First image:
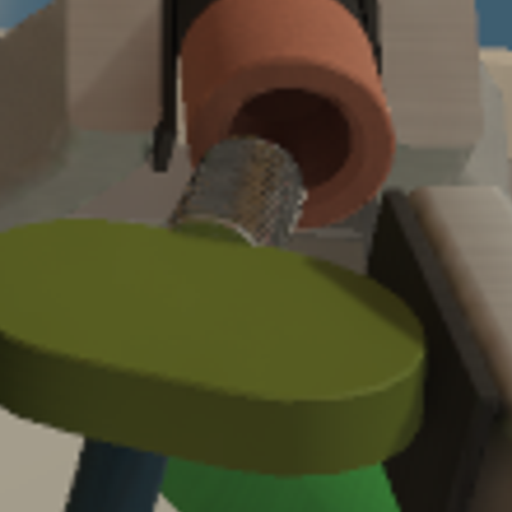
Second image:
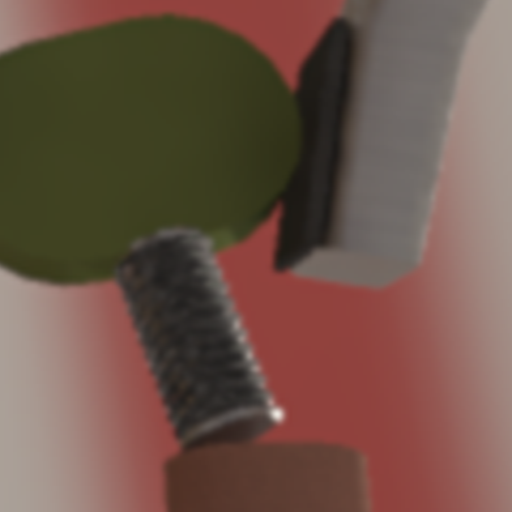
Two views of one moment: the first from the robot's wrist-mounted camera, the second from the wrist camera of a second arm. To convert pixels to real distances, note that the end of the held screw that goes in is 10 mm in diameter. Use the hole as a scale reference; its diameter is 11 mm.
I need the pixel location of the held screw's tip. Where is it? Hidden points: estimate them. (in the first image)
x=250, y=185

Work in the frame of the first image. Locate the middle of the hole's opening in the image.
x=290, y=146

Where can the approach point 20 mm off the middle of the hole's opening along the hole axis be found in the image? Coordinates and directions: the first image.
x=316, y=277

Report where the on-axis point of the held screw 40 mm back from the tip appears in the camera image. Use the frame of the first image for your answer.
x=155, y=388

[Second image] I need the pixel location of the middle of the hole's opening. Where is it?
x=263, y=458

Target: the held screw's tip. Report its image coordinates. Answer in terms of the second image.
x=230, y=435

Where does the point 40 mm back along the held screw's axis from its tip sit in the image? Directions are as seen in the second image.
x=88, y=74

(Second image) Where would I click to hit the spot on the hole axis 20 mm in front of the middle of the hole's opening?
x=246, y=250

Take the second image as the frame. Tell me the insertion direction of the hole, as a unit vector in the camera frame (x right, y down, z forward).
[0.00, 0.94, -0.35]

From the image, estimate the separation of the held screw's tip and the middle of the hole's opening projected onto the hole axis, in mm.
1.5 mm

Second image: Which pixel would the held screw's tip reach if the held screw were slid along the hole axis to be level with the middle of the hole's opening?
x=231, y=452

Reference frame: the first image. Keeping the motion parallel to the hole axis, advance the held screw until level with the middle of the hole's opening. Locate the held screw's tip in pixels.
x=249, y=175

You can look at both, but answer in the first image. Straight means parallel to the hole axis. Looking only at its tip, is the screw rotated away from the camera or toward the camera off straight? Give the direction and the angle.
Away from the camera, 12°

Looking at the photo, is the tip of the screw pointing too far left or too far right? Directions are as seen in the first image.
It's pointing too far right.

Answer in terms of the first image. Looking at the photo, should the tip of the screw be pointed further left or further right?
It should be pointed further left.

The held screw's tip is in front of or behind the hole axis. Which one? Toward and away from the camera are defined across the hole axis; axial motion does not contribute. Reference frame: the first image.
behind

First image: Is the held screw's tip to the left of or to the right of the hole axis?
left

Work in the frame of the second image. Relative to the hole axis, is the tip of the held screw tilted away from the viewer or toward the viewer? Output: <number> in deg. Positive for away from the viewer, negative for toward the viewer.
-6

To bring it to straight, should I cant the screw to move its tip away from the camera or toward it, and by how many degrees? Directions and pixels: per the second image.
Tip away from the camera, 6°
